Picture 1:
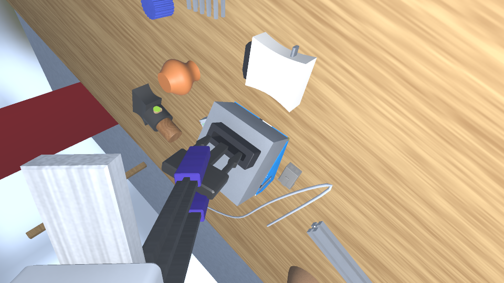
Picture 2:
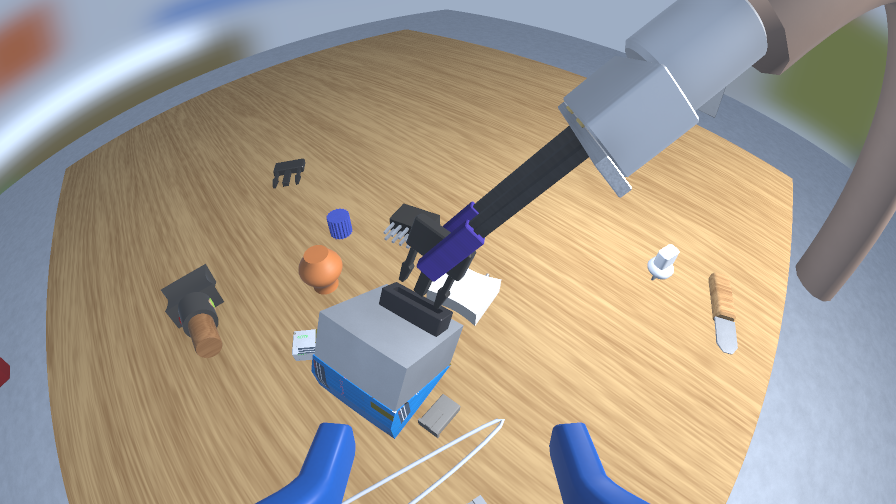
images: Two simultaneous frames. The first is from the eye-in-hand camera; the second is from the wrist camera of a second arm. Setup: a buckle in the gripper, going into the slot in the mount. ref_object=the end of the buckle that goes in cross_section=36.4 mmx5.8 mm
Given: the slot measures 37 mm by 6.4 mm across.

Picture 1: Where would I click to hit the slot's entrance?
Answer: (227, 145)
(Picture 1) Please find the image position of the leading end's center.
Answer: (224, 146)
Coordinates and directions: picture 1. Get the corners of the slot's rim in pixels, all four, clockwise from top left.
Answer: (213, 130), (246, 155), (242, 161), (210, 136)
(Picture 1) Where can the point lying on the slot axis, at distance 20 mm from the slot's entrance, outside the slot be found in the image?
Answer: (212, 149)
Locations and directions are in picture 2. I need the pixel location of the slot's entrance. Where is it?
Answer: (417, 299)
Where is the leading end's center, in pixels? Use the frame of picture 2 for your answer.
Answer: (419, 292)
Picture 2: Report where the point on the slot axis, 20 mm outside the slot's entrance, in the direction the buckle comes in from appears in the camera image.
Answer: (424, 272)
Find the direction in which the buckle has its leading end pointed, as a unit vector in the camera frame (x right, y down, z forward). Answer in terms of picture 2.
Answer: [-0.34, 0.72, 0.60]
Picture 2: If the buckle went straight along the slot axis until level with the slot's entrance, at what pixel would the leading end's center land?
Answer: (417, 299)
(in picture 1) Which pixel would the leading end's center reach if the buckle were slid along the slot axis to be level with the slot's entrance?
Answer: (228, 145)
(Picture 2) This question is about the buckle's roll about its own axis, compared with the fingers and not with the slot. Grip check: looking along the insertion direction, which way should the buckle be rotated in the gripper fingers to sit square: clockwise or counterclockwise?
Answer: Counterclockwise
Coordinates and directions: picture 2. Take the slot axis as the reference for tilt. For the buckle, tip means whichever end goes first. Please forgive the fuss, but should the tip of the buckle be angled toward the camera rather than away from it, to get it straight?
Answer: Yes
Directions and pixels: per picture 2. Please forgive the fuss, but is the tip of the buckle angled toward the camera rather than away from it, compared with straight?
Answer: No
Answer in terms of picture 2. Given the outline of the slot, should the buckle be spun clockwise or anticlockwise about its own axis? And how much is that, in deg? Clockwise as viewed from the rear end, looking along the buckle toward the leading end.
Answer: clockwise, 1 deg
